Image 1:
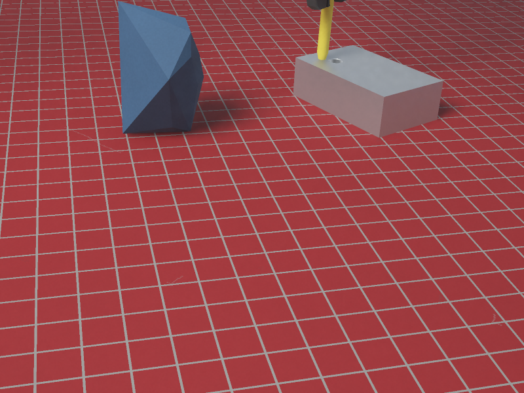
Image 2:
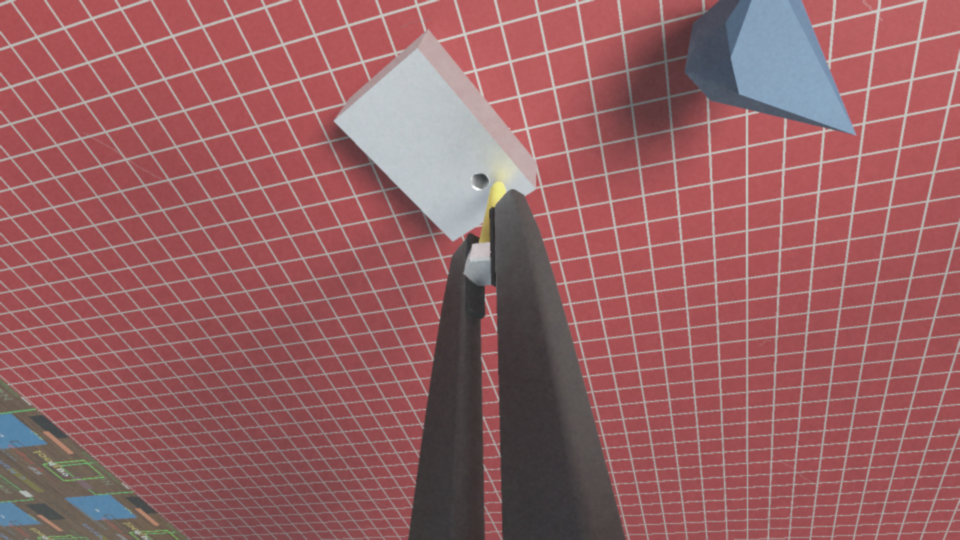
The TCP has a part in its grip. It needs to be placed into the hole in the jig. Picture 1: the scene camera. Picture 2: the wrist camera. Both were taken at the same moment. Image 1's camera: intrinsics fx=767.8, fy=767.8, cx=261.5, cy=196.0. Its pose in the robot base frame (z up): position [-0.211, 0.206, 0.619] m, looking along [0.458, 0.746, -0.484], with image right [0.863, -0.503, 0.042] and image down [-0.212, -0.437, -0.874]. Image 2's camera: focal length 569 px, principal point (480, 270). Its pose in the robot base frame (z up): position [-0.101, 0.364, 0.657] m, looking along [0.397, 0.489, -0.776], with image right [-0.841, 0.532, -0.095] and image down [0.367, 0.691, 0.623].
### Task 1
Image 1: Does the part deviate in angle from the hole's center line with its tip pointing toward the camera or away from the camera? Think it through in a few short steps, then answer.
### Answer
If it were straight, the part would be seen about 71° from end-on
It's seen about 70° from end-on
Its back end leans 71 - 70 = 1° toward the camera, so its tip points away from the camera
So: Away
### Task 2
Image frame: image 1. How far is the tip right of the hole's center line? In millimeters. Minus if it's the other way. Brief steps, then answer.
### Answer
Tip at (321, 58), hole at (335, 60)
Gap along the axis ≈ 0.2 mm
Pushed straight in, it lands at (321, 59)
Its miss has a component of 13.7 px left
Scale that way ≈ 2.78 px/mm
Offset = 13.7 / 2.78 = 4.9 mm
So: -4.9
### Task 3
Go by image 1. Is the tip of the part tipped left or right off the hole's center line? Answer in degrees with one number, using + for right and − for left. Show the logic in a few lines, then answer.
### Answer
Tip at (321, 58)
10 mm back along its center line: (324, 31)
If it were straight, that would be at (324, 31)
The difference has a component of 0.6 px right
At about 2.83 px/mm, that's 0.6 / 2.83 = 0.2 mm
Its back end leans asin(0.2 / 10) = 1° that way, so its tip points left
So: -1
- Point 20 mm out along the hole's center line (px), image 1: (340, 5)
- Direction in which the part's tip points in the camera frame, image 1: [-0.06, 0.86, 0.51]
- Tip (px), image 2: (498, 186)
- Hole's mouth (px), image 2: (480, 181)
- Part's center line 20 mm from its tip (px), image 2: (491, 227)
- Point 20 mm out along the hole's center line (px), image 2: (471, 225)
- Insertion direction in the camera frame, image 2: [0.10, -0.62, 0.78]
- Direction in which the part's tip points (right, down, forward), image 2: [0.11, -0.59, 0.80]
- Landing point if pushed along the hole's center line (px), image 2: (498, 186)
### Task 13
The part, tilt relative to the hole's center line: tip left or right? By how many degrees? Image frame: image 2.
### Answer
Right, 1°
